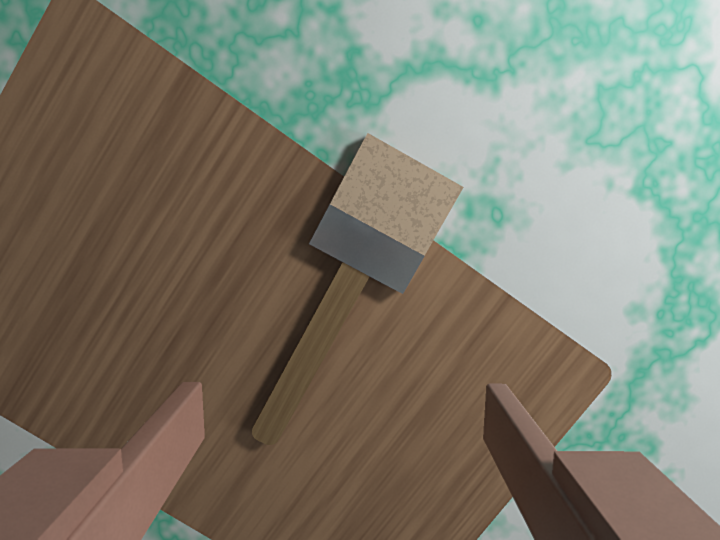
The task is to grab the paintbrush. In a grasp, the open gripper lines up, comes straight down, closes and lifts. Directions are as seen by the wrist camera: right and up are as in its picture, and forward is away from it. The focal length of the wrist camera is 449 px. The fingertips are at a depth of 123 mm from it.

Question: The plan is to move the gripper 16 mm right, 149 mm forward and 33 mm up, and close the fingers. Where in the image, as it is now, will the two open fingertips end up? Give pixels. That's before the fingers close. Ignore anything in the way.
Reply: [315, 279] and [442, 280]

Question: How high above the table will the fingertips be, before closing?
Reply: 6 mm

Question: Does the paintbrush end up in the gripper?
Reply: Yes
